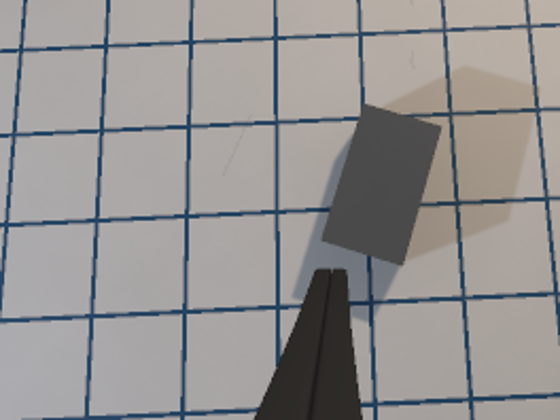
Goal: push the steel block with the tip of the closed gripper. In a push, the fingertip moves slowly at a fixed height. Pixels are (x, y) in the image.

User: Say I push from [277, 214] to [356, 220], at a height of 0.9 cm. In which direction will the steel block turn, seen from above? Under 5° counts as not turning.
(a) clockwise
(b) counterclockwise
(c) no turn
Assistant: b

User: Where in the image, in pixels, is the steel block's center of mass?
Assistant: [382, 184]
